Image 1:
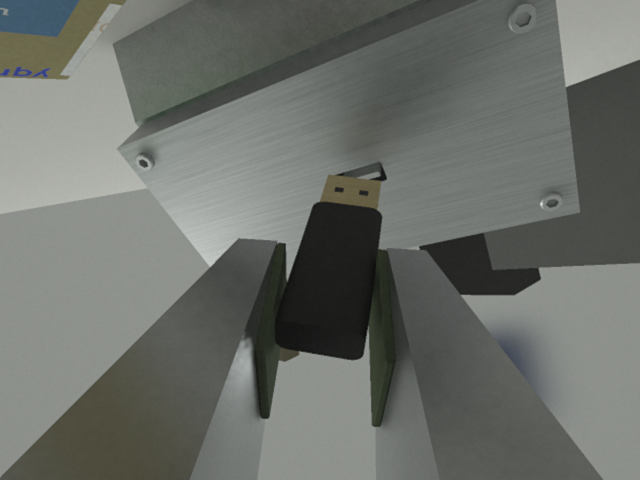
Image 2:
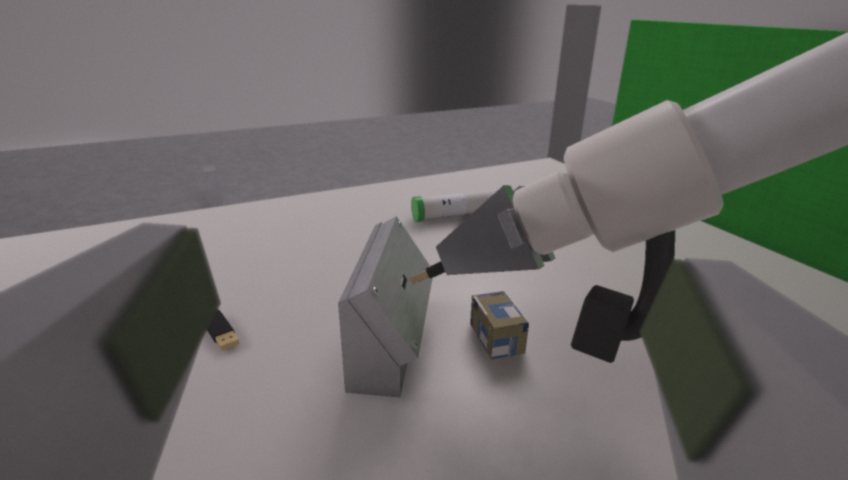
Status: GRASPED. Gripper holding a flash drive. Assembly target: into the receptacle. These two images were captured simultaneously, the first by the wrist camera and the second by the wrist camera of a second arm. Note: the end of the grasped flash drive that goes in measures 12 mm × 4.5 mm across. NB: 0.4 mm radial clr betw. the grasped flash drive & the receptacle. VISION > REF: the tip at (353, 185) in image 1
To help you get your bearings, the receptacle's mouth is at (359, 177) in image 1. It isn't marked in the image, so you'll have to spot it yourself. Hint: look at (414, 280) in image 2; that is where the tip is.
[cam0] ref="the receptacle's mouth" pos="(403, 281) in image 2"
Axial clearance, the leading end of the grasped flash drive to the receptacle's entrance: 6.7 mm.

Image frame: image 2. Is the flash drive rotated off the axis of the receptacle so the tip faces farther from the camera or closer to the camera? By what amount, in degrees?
closer, 0.3°
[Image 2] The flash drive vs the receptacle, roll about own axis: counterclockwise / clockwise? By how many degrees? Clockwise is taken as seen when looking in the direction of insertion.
clockwise, 26.4°
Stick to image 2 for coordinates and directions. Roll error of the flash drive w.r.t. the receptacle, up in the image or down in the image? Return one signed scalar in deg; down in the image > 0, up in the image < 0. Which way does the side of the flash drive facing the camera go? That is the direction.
-26.4
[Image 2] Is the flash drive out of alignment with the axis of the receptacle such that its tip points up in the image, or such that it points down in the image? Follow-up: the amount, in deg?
up, 0.7°
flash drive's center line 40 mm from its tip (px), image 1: (322, 324)
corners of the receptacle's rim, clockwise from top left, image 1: (330, 176), (380, 161), (388, 179), (339, 193)
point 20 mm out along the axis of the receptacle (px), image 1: (348, 230)
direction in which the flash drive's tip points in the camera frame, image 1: [0.18, -0.64, 0.74]
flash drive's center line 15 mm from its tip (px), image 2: (434, 270)
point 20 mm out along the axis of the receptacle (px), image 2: (430, 268)
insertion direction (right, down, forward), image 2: [-0.85, 0.43, 0.32]
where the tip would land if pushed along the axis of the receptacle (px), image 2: (405, 284)
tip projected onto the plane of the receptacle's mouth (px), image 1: (357, 169)
